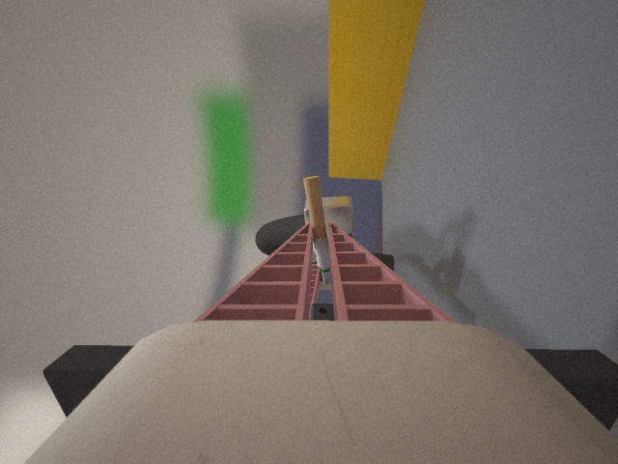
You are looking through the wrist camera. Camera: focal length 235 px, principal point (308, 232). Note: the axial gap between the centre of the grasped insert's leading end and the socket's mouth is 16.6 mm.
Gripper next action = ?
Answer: Swing the grasped insert's tail end 7 deg right, pivoting on its leading end. Move the grasped insert 2.2 mm left and 2.4 mm towards the camera. Then slide it straight in.
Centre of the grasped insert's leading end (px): (327, 281)
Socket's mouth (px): (323, 310)
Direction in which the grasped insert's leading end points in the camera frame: [0.16, 0.92, 0.35]
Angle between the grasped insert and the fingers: 88 deg
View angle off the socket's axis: 50 deg
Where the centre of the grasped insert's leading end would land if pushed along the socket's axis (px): (327, 307)
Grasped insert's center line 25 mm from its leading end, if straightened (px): (327, 238)
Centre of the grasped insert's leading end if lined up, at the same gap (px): (322, 284)
